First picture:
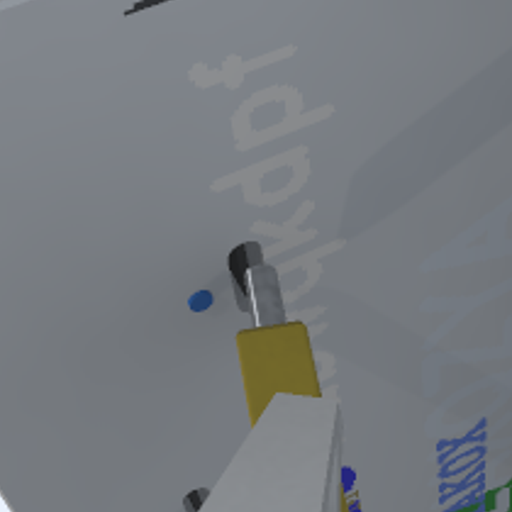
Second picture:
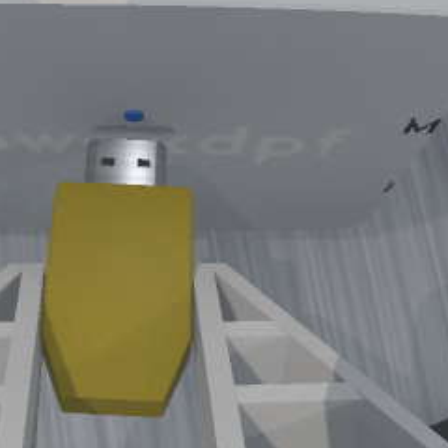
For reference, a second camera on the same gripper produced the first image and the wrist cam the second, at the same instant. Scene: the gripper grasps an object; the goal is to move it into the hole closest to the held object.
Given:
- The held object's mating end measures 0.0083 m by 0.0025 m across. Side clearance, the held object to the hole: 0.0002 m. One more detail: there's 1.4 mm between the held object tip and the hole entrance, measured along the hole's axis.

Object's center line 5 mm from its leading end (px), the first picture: (274, 348)
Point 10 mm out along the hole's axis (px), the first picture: (308, 374)
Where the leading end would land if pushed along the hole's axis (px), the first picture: (256, 280)
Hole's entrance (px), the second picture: (133, 131)
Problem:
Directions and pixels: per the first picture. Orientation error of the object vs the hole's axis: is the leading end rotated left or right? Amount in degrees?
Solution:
18 degrees right
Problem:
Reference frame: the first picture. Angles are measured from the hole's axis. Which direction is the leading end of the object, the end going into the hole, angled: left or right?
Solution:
right
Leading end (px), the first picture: (264, 293)
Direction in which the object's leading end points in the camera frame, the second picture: [0.05, -0.77, 0.63]
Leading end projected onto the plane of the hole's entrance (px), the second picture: (127, 133)
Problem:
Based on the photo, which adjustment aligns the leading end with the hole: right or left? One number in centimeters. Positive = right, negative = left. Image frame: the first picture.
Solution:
-0.04
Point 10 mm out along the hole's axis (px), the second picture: (132, 222)
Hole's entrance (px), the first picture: (249, 277)
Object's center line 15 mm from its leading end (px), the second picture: (120, 265)
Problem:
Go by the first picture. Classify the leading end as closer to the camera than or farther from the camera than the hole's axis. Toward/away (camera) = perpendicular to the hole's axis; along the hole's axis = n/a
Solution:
Farther
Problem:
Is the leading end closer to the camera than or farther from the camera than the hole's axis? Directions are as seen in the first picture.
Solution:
Farther
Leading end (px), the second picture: (127, 145)
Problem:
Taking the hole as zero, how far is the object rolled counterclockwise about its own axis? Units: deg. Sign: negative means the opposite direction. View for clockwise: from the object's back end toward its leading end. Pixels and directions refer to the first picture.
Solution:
0
